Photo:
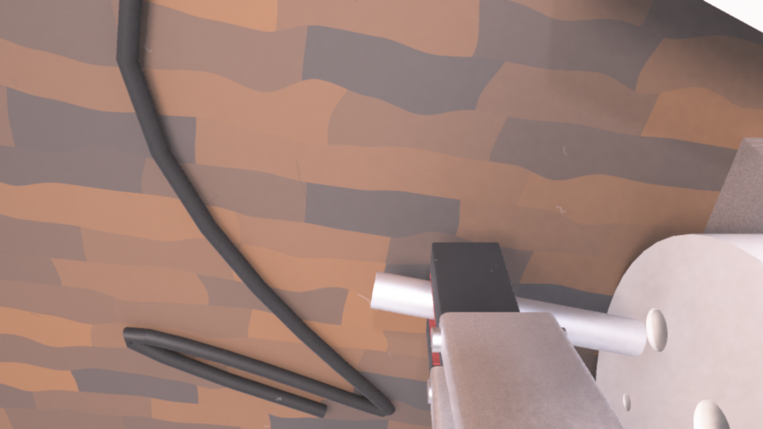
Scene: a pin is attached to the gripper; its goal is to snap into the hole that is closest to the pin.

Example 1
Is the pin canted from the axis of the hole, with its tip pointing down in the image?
yes
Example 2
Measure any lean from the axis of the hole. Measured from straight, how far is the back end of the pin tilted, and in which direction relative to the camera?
2°, toward the camera
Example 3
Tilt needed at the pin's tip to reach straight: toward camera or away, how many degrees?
Toward, 2°
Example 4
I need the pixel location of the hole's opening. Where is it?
(656, 329)
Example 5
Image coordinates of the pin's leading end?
(636, 338)
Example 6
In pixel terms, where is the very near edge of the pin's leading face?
(646, 338)
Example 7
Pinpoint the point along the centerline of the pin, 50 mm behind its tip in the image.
(449, 303)
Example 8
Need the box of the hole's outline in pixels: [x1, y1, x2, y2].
[647, 309, 666, 350]
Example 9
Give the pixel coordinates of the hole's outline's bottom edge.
(658, 350)
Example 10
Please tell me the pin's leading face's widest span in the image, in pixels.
37 px
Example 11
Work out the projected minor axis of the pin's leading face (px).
18 px
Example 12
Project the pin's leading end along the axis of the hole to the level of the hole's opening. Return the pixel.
(656, 338)
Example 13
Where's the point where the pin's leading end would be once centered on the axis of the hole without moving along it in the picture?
(636, 329)
